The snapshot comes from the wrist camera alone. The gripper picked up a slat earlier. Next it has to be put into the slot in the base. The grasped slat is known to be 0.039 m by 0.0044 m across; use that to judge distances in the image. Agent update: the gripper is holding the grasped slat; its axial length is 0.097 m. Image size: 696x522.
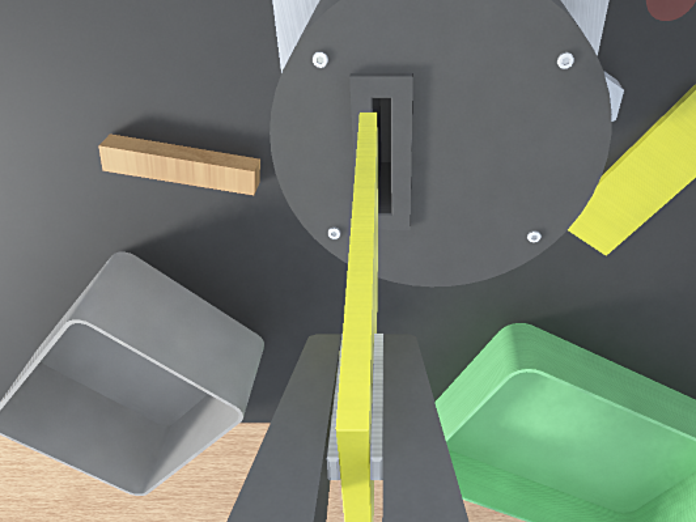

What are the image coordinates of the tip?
(369, 180)
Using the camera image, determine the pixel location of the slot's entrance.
(382, 160)
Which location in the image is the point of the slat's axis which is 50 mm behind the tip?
(364, 302)
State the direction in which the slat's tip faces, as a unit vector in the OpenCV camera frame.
[0.00, -0.67, 0.74]
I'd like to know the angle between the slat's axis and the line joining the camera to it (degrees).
31°
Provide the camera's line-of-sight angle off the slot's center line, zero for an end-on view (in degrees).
27°
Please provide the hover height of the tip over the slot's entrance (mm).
30.9 mm
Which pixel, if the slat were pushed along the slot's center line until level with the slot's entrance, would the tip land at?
(376, 132)
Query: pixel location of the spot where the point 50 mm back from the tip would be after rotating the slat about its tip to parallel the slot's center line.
(353, 295)
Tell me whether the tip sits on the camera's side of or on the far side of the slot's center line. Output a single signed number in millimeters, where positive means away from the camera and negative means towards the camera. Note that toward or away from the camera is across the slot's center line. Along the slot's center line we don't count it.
-9.0
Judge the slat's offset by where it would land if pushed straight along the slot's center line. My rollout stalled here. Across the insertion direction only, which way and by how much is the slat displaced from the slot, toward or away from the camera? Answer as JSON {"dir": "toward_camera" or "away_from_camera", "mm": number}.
{"dir": "toward_camera", "mm": 9.0}
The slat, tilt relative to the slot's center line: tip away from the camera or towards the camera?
towards
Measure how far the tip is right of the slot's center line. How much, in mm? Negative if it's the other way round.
-3.0
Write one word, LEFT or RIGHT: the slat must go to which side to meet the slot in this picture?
RIGHT
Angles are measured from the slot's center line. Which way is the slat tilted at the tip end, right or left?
Left
